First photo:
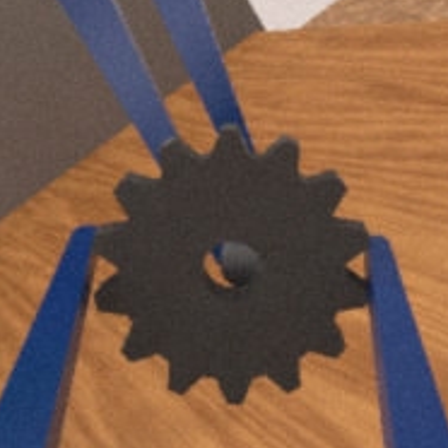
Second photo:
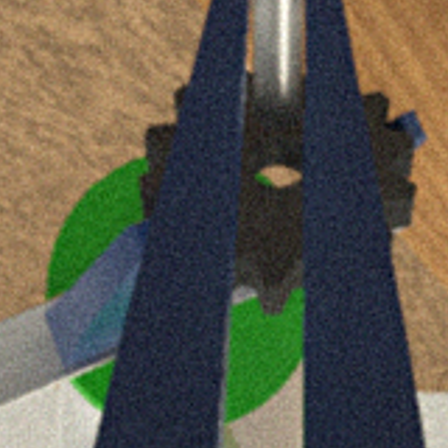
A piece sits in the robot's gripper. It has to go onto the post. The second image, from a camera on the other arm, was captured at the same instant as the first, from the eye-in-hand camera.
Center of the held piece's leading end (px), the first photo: (233, 259)
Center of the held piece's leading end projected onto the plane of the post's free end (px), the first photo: (234, 248)
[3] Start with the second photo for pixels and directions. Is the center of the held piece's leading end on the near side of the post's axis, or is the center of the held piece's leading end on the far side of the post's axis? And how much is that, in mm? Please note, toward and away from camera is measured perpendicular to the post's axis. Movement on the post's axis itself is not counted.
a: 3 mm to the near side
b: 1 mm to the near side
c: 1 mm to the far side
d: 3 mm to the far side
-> a
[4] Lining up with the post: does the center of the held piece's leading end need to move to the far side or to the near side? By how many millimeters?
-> Far side, 3 mm
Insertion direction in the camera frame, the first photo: [-0.02, -0.23, 0.97]
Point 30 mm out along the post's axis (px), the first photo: (237, 318)
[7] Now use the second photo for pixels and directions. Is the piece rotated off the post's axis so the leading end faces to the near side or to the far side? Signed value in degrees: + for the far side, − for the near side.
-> -1
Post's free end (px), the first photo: (241, 266)
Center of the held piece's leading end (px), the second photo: (278, 160)
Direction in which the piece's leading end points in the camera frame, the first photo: [-0.03, -0.24, 0.97]
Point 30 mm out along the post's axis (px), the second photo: (276, 226)
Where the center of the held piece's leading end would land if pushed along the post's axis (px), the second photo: (278, 128)
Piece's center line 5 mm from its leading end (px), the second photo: (278, 180)
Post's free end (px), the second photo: (277, 111)
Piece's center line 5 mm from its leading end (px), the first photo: (232, 267)
